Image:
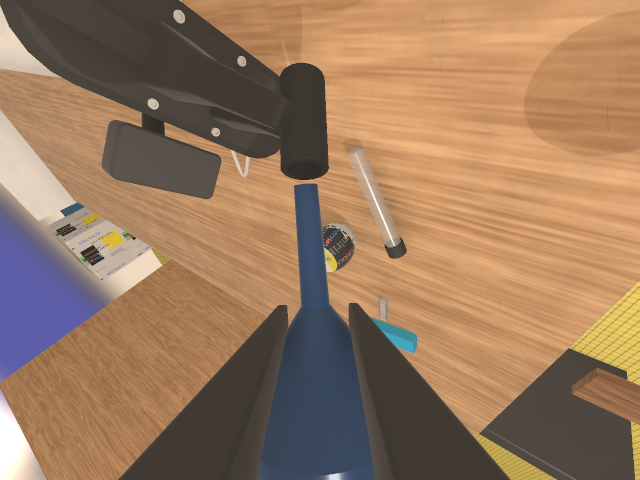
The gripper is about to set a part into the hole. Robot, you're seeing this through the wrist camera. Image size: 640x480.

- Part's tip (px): (305,185)
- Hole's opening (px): (304,170)
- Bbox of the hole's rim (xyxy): [287, 161, 322, 177]
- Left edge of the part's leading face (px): (293,186)
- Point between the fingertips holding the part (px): (318,314)
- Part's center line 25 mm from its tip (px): (311,257)
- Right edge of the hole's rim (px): (322,170)
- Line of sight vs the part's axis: 84°
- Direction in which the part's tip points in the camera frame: [-0.08, -0.99, -0.11]
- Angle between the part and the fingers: 83°
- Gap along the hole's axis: 2 mm
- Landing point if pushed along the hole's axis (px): (305,179)
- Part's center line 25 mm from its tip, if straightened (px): (307,257)
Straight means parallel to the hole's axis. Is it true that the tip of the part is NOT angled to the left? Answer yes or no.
no
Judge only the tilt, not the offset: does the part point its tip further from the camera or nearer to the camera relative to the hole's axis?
Nearer
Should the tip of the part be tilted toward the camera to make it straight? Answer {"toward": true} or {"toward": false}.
{"toward": false}
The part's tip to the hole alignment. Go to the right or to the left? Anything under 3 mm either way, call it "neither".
neither
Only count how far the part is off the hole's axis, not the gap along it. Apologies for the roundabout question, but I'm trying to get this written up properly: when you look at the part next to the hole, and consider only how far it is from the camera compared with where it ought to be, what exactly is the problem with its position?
It's too far from the camera
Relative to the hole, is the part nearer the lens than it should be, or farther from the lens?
Farther
